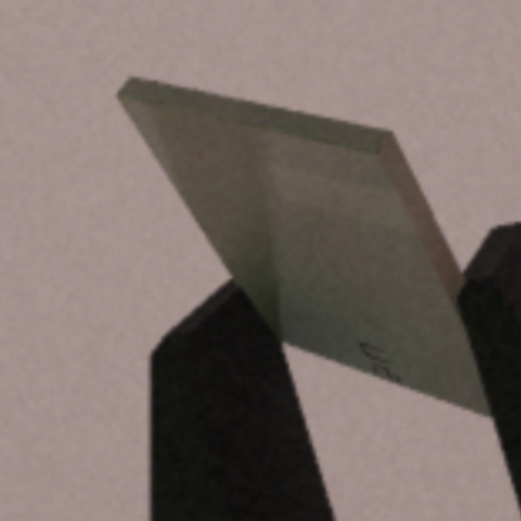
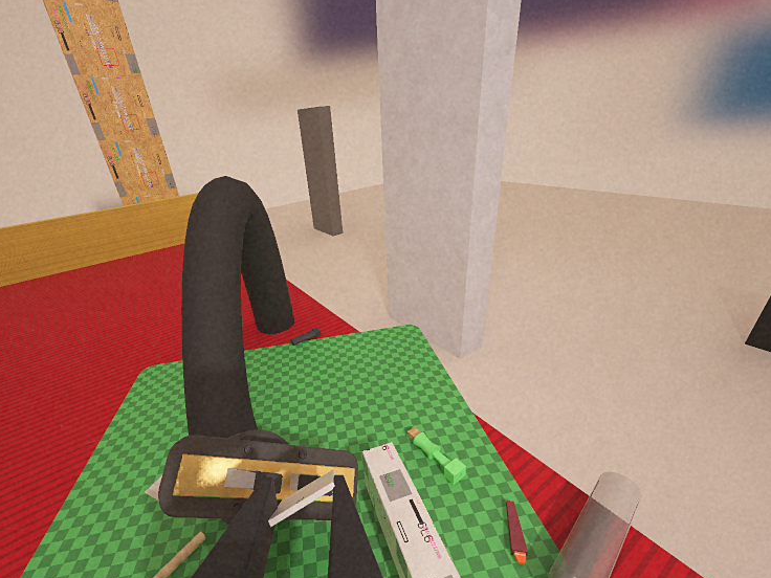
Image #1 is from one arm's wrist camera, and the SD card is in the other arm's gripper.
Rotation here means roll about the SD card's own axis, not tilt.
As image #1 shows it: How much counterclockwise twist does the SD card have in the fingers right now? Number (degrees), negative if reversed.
-27

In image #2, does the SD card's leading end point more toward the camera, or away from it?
away

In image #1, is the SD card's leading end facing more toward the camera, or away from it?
toward

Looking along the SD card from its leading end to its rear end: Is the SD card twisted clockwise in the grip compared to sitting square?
yes
